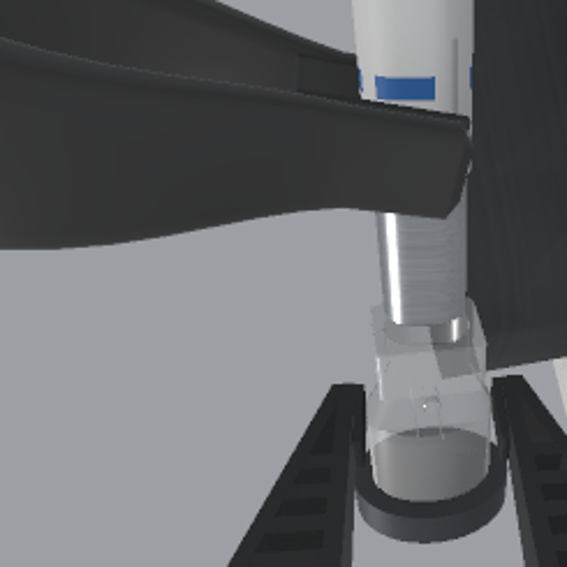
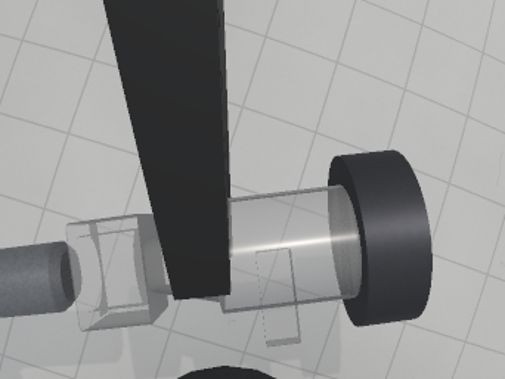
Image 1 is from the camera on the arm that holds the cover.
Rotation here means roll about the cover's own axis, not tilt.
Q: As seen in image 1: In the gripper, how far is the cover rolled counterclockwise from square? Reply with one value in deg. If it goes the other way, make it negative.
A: 5

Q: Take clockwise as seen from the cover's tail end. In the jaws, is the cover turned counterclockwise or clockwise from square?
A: clockwise

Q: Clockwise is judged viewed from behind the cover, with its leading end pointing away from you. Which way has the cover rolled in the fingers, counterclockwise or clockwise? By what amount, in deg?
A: clockwise, 5°
